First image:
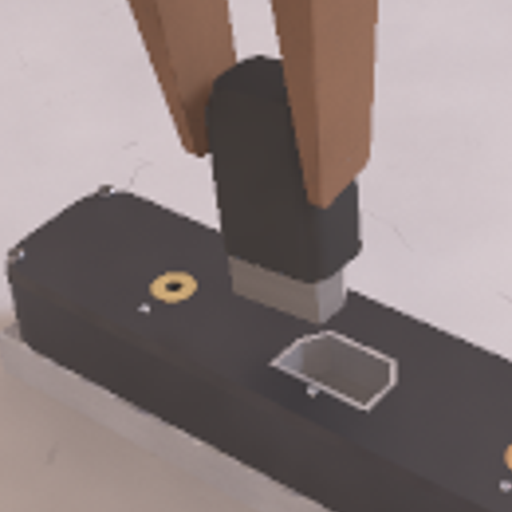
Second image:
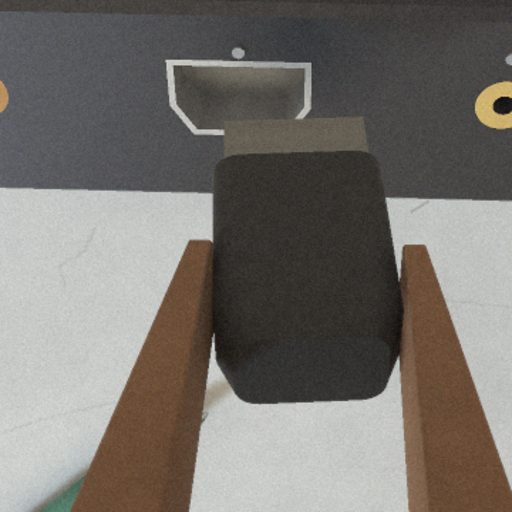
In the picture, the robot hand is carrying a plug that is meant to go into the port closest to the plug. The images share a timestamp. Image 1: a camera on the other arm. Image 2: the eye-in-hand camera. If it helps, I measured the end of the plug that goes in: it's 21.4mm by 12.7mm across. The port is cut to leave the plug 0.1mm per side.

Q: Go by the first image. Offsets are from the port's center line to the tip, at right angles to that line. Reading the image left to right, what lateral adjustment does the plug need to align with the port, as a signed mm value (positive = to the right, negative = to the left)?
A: +8.1 mm
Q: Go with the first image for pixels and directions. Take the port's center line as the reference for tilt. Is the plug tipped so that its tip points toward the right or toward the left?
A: Its tip points toward the right.
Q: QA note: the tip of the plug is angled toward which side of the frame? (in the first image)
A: Right
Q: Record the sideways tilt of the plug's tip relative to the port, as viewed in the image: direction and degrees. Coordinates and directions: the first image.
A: Right, 3°
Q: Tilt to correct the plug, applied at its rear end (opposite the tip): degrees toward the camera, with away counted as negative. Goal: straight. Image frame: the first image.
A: 4°
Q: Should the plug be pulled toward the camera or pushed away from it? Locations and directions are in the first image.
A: pulled
